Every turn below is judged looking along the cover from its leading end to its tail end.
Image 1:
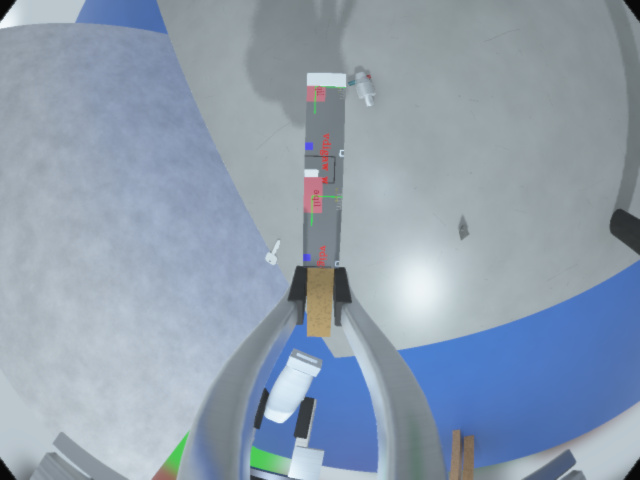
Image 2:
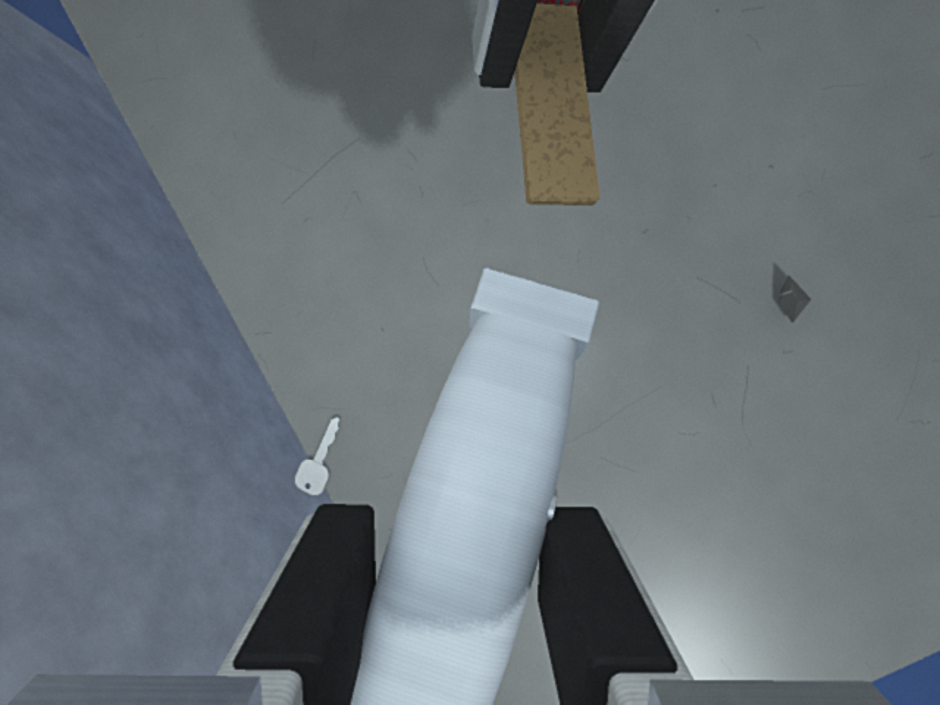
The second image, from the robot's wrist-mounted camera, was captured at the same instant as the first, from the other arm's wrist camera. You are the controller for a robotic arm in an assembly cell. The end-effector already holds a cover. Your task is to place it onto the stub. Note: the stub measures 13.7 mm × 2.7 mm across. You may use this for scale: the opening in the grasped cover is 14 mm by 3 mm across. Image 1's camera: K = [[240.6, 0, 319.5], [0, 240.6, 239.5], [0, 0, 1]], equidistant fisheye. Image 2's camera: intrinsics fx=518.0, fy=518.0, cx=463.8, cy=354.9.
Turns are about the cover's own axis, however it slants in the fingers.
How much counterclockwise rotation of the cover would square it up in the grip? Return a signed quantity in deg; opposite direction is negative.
-1
